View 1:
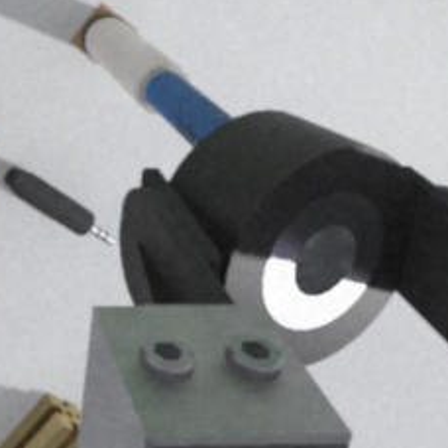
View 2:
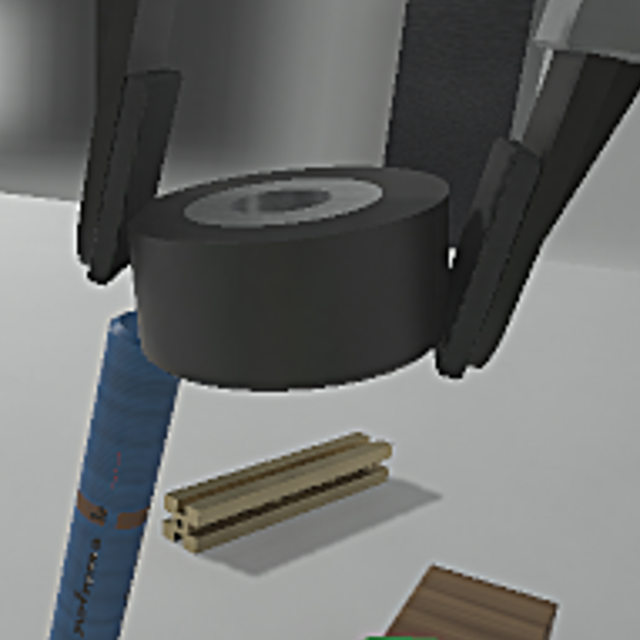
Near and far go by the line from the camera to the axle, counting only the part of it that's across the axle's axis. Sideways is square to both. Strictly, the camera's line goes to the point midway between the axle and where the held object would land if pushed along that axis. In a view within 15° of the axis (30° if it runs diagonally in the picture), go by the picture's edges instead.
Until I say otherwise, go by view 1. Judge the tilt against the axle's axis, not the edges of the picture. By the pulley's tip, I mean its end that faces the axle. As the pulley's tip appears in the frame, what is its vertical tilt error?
Tip tilted down

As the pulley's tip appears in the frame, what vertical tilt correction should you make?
Tip tilted up

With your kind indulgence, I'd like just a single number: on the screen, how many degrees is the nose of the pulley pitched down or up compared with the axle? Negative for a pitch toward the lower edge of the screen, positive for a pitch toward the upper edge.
-12°

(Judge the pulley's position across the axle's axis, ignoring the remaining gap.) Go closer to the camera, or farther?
Farther.

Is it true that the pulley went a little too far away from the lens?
No

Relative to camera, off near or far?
Near

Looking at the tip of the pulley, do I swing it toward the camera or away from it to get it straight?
Away

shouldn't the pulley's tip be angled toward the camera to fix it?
no
